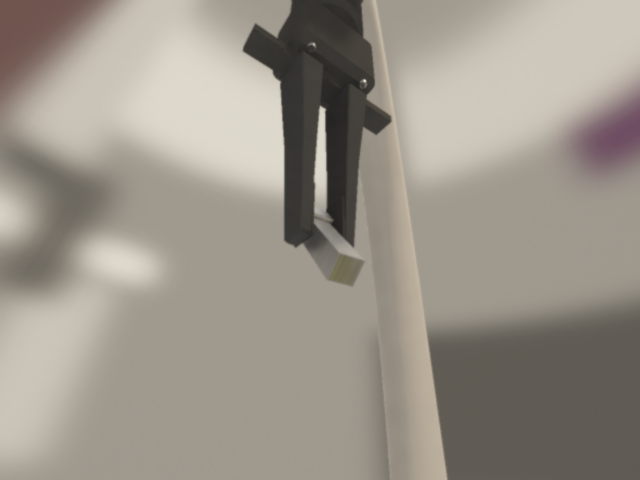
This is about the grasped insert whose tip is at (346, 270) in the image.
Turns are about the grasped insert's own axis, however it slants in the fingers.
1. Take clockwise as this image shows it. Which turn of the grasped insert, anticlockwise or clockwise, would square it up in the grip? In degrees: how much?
Clockwise, 4 degrees
